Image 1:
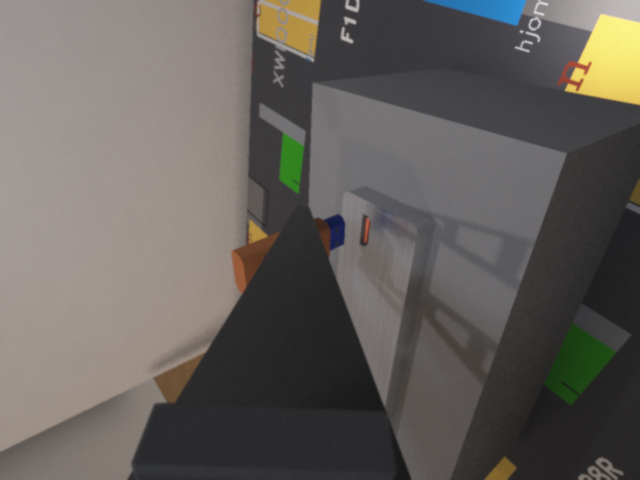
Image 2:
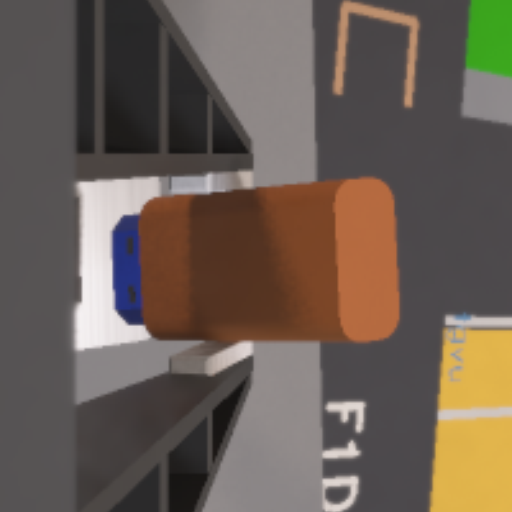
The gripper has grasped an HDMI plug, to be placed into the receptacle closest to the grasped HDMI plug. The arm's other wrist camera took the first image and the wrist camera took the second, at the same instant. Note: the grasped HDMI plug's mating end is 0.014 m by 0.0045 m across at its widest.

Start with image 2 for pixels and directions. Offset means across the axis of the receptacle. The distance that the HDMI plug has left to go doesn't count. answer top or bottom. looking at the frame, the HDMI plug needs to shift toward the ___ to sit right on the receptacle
top
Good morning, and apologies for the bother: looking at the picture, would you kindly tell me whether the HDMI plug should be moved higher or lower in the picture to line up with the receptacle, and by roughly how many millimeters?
Higher, by 2 mm
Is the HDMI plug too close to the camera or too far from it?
Too far
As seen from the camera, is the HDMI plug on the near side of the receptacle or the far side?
far
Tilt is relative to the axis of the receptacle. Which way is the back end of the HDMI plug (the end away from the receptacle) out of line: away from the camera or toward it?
Away from the camera
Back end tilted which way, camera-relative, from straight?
Away from the camera.
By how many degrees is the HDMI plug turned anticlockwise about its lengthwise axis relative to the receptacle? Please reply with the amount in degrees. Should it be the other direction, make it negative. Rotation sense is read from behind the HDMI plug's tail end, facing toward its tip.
-1.7
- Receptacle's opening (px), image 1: [365, 231]
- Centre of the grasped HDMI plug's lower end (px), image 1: [341, 231]
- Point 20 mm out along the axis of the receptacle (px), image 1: [327, 246]
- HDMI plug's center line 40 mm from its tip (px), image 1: [252, 268]
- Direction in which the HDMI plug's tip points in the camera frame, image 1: [0.80, -0.34, 0.49]
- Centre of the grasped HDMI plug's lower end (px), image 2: [126, 269]
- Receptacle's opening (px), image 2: [63, 251]
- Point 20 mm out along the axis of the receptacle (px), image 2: [147, 258]
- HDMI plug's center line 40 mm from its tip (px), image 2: [336, 260]
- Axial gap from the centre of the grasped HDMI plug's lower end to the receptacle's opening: 10 mm
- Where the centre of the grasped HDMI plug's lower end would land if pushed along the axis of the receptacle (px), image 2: [85, 265]
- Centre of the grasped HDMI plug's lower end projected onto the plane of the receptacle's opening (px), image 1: [360, 223]
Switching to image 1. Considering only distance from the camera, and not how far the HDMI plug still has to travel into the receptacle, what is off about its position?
It is too far from the camera
